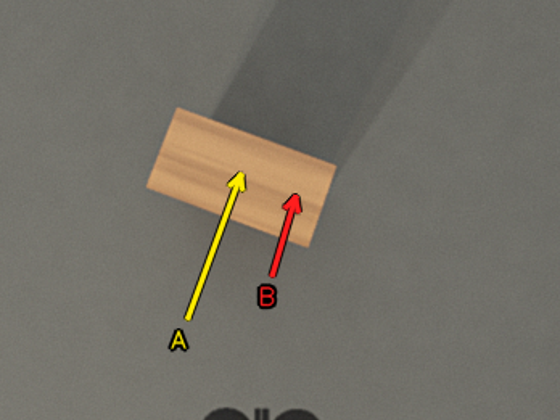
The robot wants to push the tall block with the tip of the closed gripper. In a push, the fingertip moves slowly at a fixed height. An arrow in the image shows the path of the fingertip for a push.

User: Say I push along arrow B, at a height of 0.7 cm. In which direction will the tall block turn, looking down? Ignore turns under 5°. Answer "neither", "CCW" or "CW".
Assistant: CCW

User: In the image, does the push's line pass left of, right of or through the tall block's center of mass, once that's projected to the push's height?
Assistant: Right of it

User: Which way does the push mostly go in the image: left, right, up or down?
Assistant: up

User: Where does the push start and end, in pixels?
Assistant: From (272, 275) to (295, 197)
